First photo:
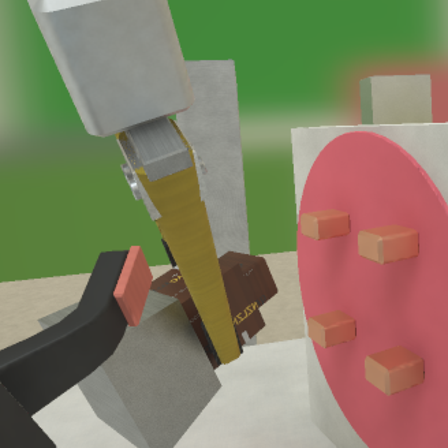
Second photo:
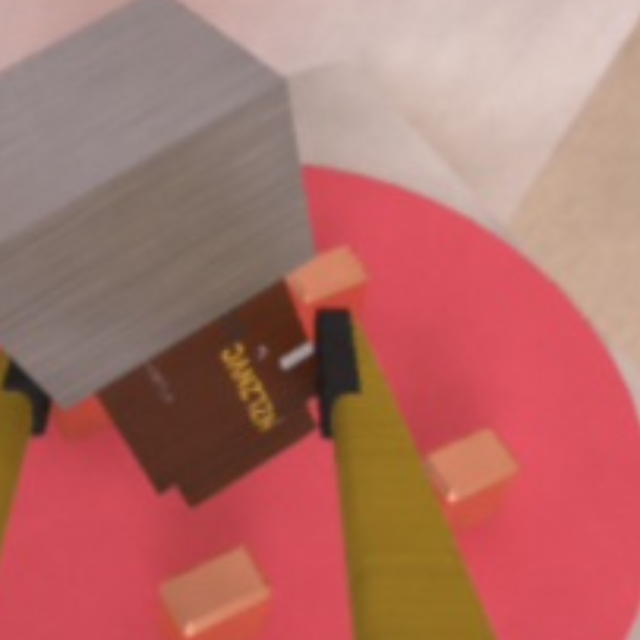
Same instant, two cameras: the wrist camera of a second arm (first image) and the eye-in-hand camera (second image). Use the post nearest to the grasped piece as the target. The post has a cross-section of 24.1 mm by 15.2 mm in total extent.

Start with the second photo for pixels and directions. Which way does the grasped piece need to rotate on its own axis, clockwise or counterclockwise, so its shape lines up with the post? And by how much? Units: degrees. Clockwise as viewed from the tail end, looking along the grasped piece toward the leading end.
Counterclockwise, 2 degrees

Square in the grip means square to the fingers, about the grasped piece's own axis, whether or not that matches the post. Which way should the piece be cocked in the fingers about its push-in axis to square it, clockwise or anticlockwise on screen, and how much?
clockwise, 26°

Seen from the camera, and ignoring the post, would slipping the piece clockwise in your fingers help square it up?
Yes

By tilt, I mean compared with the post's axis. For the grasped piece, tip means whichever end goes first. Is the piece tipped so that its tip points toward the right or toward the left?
Its tip points toward the right.

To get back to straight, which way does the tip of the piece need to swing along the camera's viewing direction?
Away from the camera

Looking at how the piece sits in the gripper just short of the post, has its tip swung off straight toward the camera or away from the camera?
Its tip has swung 7° toward the camera.
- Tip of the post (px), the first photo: (367, 247)
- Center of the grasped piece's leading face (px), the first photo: (253, 271)
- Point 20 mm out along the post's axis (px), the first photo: (334, 254)
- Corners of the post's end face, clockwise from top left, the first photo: (357, 234), (377, 240), (378, 261), (358, 254)
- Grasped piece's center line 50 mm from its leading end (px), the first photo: (161, 339)
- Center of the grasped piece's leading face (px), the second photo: (235, 438)
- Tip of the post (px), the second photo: (216, 584)
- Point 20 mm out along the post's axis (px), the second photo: (221, 544)
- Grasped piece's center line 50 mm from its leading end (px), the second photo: (134, 247)
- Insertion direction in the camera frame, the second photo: [-0.07, 0.69, 0.72]
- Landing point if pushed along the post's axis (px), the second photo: (215, 583)
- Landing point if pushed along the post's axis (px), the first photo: (367, 248)
